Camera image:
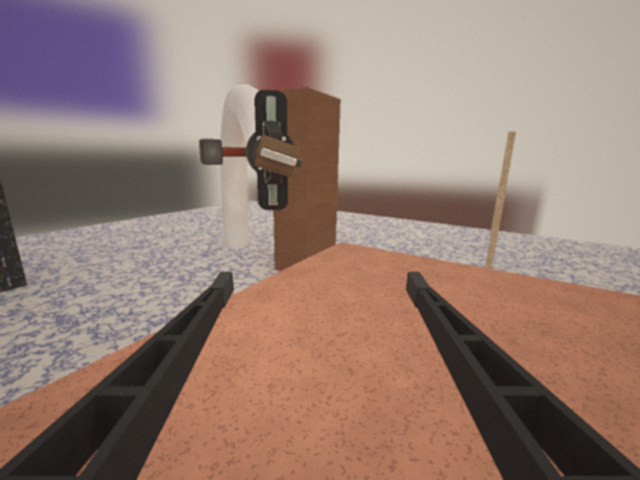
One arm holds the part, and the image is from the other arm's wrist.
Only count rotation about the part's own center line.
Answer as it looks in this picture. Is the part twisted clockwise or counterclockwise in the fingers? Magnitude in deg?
17 degrees clockwise
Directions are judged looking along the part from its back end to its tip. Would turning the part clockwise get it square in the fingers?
yes
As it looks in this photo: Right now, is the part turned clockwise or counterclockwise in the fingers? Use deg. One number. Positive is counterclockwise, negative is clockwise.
-17
